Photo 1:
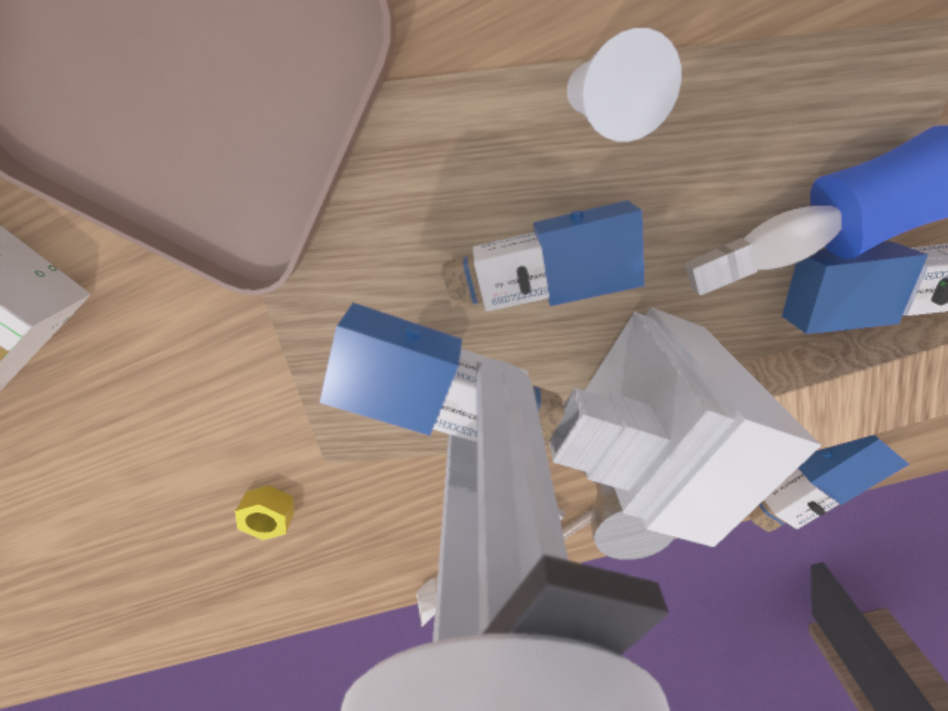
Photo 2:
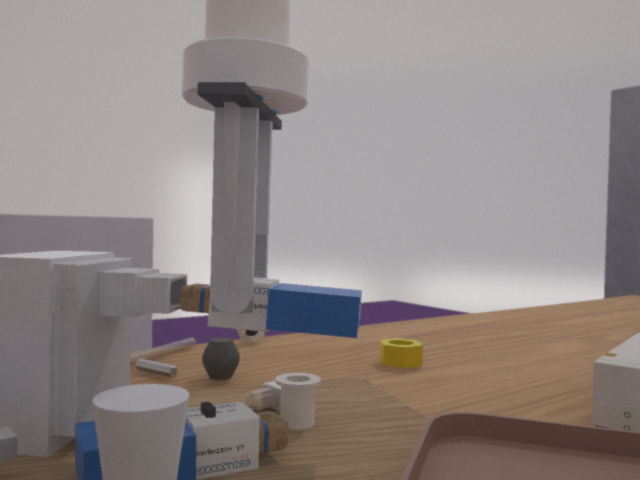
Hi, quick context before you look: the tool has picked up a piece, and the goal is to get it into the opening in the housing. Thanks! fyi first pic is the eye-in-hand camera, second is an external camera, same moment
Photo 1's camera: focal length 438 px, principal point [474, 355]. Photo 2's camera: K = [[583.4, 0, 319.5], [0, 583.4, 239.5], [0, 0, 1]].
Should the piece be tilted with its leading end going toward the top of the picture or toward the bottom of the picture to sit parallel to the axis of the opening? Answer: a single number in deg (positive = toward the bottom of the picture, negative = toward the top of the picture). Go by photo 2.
3

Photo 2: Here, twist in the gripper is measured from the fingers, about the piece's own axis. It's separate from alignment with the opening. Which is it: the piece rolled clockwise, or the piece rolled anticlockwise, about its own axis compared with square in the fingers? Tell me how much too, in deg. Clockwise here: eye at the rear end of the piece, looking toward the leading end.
0°

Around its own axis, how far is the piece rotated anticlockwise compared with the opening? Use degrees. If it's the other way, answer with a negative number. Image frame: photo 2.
-1

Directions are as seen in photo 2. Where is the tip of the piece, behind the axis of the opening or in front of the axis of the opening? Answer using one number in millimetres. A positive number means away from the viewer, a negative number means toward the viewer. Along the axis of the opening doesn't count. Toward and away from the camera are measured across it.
1.7

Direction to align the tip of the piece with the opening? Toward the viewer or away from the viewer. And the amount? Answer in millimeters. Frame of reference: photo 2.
1.7 mm toward

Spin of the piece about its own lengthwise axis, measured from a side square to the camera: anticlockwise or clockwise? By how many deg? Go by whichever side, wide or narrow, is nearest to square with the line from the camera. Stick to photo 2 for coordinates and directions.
8° anticlockwise

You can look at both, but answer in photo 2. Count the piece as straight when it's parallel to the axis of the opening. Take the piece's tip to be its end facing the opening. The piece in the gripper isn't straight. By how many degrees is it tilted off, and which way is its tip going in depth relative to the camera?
2°, tip toward the camera
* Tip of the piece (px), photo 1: [553, 421]
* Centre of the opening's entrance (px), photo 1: [563, 424]
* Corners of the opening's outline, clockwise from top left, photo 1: [572, 393], [579, 415], [554, 454], [548, 432]
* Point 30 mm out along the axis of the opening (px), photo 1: [495, 403]
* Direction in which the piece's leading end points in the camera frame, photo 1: [0.94, 0.31, 0.14]
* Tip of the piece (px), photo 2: [186, 296]
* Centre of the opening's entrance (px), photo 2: [178, 293]
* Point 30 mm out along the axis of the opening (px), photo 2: [234, 295]
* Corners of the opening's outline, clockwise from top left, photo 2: [171, 281], [186, 278], [186, 303], [170, 309]
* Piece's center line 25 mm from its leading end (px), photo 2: [233, 300]
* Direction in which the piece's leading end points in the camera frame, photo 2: [-0.99, -0.08, 0.10]
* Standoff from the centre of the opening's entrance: 3.6 mm
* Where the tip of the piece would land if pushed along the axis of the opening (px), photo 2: [179, 296]
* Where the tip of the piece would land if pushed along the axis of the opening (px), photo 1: [560, 423]
